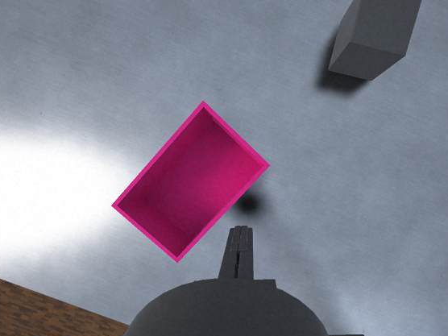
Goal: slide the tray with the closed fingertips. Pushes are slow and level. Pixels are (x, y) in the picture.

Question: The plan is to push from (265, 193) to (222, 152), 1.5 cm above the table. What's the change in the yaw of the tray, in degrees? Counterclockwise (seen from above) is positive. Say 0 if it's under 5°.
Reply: 33
